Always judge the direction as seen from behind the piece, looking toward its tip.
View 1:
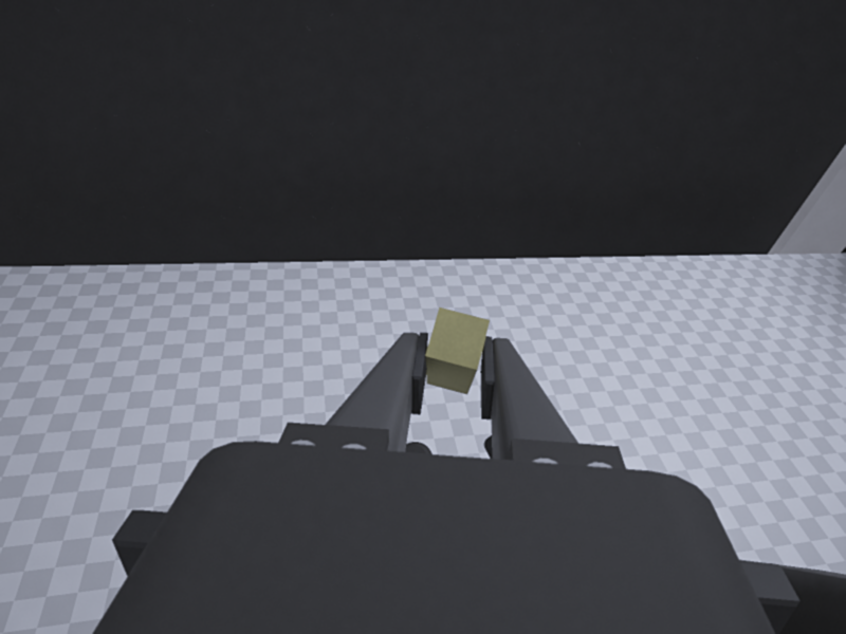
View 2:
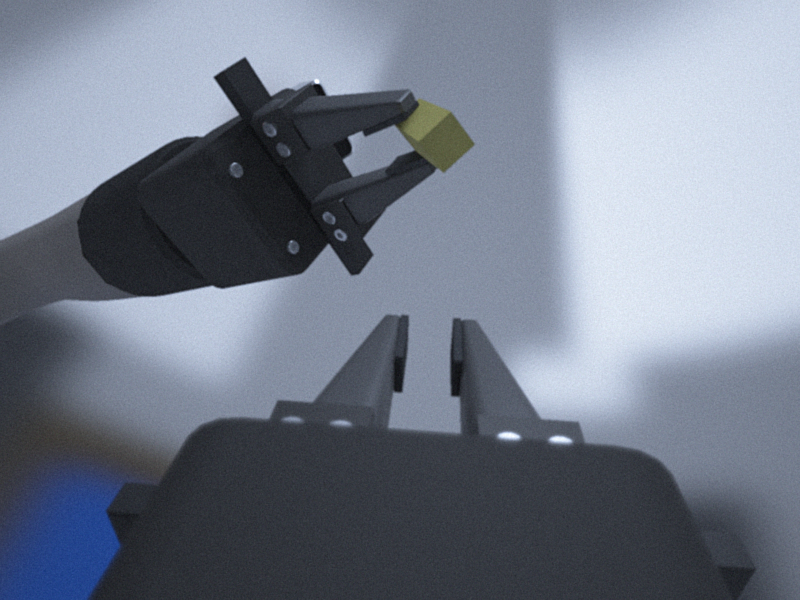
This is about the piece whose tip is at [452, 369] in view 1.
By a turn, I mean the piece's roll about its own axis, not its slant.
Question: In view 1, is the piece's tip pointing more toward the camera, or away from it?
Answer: away
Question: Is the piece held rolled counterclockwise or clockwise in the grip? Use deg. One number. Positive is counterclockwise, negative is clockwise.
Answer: -11
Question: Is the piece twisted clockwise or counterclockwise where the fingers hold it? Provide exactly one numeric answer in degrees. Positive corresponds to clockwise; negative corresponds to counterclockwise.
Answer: 11
